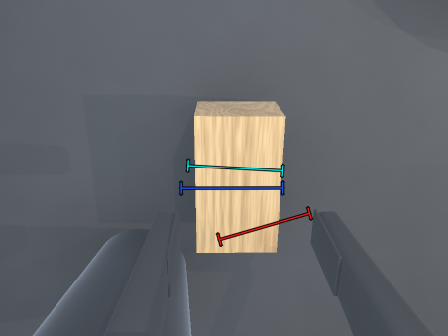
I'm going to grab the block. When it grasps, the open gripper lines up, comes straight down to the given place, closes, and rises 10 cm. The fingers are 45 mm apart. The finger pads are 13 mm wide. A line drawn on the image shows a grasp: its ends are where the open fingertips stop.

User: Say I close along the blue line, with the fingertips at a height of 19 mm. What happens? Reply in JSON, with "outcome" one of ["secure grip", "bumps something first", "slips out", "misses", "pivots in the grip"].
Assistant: {"outcome": "secure grip"}
